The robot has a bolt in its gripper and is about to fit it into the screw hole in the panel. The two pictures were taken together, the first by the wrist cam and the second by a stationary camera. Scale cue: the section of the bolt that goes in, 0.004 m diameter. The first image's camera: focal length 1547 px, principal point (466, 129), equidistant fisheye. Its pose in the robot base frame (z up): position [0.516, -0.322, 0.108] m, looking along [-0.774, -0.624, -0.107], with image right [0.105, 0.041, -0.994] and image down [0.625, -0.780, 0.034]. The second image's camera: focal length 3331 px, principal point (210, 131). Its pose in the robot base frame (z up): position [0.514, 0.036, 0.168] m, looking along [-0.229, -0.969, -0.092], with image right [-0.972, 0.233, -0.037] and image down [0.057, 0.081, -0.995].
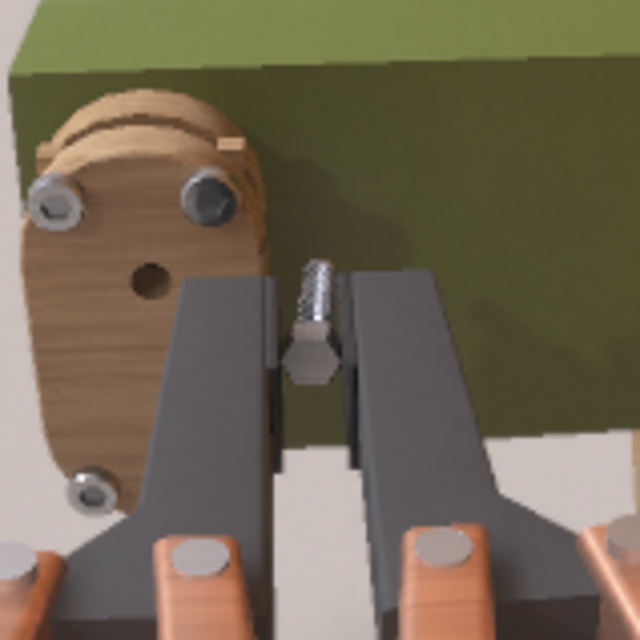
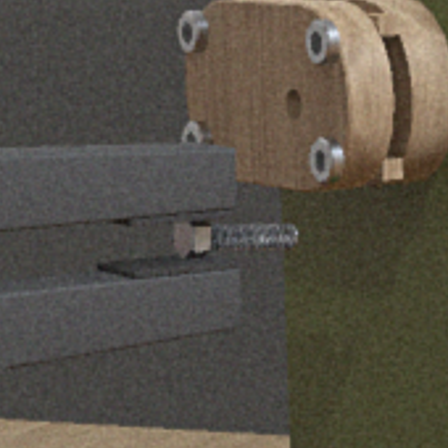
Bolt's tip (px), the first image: (321, 274)
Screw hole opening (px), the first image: (151, 281)
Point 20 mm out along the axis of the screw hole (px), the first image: (138, 375)
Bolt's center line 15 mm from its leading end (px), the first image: (312, 343)
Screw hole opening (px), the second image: (293, 104)
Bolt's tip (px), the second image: (291, 236)
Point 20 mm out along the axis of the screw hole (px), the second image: (176, 114)
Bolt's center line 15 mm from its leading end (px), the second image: (203, 236)
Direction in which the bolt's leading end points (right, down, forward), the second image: [0.88, 0.01, 0.48]
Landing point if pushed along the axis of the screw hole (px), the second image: (301, 235)
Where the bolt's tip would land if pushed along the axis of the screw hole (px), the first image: (320, 266)

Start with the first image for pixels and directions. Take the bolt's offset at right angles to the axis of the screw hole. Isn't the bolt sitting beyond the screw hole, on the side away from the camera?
No

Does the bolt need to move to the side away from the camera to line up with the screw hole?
Yes
